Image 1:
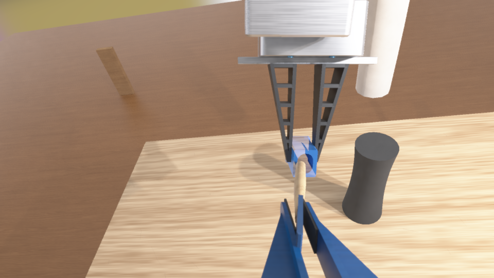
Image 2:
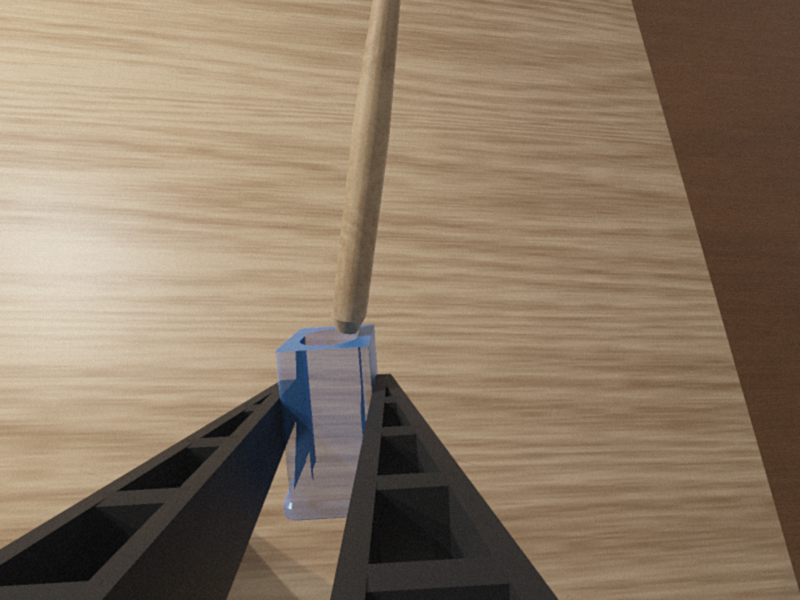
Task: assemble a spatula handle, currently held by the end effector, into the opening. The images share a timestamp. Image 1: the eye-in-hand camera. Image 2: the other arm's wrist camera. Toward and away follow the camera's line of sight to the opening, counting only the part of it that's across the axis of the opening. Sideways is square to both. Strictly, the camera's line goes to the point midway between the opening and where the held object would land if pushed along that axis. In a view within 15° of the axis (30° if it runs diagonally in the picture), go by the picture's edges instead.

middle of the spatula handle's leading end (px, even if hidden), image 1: (300, 166)
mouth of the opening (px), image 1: (305, 163)
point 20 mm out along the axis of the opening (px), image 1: (309, 172)
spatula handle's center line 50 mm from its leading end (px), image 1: (299, 187)
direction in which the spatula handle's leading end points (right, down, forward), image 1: [0.20, -0.20, 0.96]
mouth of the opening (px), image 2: (330, 336)
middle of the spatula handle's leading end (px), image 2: (347, 329)
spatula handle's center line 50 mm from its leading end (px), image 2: (371, 129)
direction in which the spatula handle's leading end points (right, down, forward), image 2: [-0.14, 0.97, 0.20]
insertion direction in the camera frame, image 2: [0.06, 0.99, 0.12]
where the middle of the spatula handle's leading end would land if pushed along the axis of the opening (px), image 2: (348, 333)
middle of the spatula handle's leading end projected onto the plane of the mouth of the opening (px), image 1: (300, 166)
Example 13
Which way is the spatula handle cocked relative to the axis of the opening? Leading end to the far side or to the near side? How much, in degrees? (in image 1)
far side, 10°
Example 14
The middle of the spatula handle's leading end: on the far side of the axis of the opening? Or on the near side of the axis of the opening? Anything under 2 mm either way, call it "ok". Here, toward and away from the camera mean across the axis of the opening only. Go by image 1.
ok
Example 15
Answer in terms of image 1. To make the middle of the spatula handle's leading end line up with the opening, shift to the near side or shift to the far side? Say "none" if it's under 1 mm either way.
none
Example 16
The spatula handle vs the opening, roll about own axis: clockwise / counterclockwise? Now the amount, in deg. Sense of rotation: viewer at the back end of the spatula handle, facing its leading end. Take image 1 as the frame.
clockwise, 2°
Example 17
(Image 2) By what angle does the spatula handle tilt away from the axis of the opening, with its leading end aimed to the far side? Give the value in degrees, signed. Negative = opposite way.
7
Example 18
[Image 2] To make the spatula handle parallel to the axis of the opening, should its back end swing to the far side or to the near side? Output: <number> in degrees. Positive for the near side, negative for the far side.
-7
